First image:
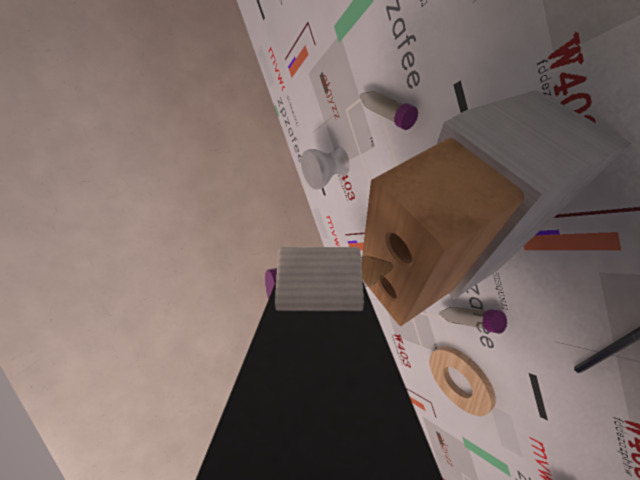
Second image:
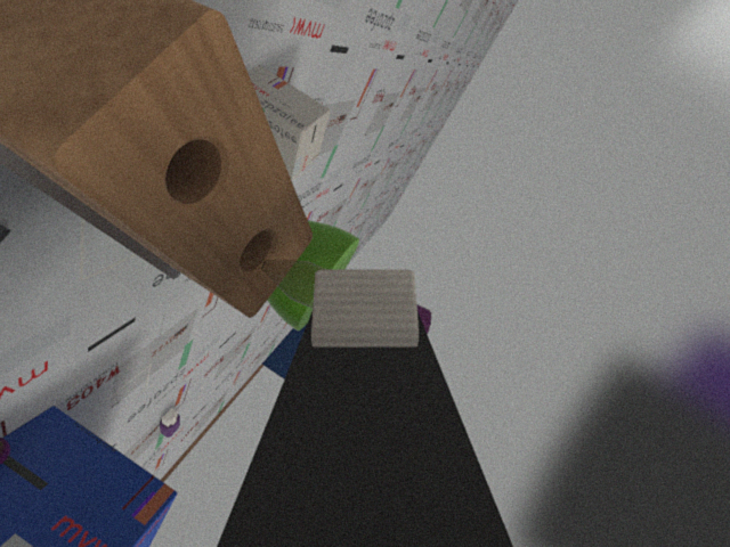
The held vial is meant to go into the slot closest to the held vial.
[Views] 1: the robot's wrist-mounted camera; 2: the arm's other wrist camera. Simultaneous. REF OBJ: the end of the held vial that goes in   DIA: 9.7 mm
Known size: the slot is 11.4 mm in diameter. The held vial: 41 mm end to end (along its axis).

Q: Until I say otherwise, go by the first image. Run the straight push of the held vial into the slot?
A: Not yet. Swing the held vial's back end 17° toward the bottom of the picture and 14° further from the camera, pivoting on its tip. Shift the held vial 3.1 mm toward the top of the picture and 1.9 mm nearer to the camera. Then guide it straight in.
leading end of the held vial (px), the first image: (390, 265)
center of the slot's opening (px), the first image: (398, 249)
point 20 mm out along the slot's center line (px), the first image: (347, 281)
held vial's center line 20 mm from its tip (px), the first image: (337, 277)
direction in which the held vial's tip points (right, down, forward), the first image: [0.91, -0.15, 0.40]
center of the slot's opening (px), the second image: (259, 253)
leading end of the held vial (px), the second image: (263, 264)
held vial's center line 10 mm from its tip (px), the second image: (303, 281)
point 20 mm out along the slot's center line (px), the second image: (326, 293)
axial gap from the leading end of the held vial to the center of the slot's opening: 4.4 mm
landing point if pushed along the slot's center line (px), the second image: (249, 255)
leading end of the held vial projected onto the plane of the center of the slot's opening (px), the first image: (401, 259)
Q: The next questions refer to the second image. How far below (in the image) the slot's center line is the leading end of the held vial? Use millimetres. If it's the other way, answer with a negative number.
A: 1.7
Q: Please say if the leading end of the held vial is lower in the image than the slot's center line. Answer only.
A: yes
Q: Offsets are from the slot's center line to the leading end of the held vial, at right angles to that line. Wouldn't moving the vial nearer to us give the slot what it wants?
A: No
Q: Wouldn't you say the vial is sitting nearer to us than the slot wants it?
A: Yes
